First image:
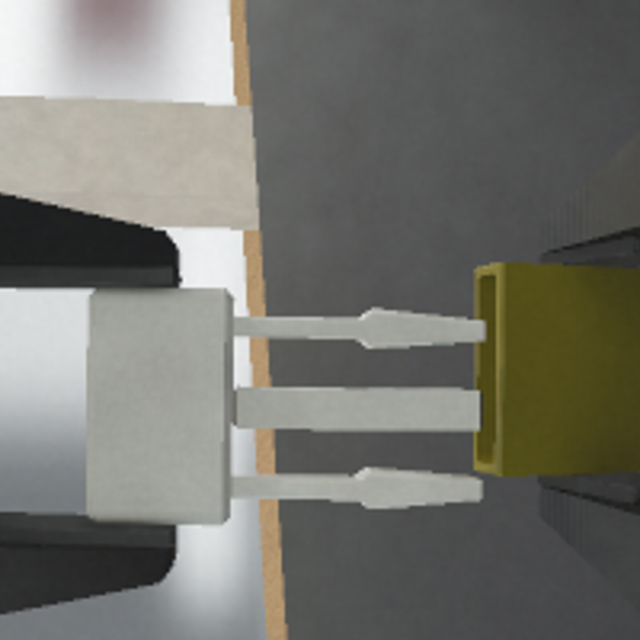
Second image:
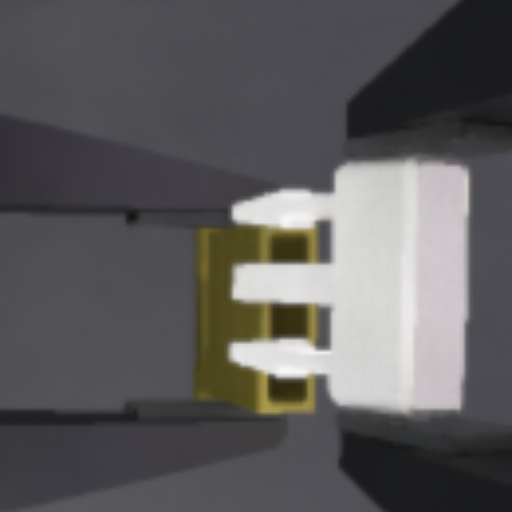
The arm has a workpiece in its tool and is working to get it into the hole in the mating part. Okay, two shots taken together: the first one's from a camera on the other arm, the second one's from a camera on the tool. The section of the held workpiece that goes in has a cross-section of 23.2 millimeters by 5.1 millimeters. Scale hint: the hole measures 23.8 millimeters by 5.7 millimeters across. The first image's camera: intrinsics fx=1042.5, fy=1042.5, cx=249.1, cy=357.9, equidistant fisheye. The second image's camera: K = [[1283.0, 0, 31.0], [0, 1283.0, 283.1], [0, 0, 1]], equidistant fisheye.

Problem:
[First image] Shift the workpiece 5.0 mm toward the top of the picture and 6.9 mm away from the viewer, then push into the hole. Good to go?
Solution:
Not yet. Swing the workpiece's rear end 10° toward the viewer, pivoting on its tip. Then make that move, and slide it straight in.
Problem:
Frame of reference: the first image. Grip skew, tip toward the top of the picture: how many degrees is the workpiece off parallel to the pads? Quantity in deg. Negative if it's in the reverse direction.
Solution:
0
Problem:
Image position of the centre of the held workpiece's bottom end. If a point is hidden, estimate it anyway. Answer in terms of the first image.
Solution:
(478, 410)
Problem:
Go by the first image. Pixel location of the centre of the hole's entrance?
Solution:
(486, 369)
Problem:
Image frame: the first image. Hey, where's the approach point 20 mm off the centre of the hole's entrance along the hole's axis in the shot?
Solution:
(334, 367)
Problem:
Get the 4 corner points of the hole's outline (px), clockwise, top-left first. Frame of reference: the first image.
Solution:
(477, 276), (496, 273), (494, 465), (476, 461)
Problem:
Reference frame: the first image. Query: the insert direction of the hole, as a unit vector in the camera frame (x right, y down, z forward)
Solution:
[0.98, 0.01, 0.19]
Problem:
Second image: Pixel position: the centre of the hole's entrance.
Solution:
(289, 318)
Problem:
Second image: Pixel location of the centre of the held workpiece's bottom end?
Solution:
(249, 282)
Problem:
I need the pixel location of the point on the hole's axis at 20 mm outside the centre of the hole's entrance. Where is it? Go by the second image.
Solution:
(337, 322)
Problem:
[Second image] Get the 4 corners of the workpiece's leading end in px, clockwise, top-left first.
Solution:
(233, 204), (267, 205), (264, 360), (229, 360)
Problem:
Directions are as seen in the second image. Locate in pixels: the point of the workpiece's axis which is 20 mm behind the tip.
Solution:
(320, 284)
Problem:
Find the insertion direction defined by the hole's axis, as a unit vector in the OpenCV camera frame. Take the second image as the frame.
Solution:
[-0.11, 0.00, 0.99]
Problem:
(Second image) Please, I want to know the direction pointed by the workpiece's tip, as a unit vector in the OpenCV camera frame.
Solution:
[-0.28, -0.01, 0.96]
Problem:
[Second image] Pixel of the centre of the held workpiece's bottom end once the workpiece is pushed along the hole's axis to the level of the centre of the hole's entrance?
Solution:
(240, 282)
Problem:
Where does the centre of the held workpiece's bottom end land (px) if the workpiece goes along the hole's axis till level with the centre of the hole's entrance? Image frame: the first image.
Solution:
(510, 409)
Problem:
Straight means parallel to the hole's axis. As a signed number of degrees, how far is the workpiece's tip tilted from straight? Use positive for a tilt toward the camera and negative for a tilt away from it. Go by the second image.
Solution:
+10°
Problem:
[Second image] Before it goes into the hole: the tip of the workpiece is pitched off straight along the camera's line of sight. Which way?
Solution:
Toward the lens
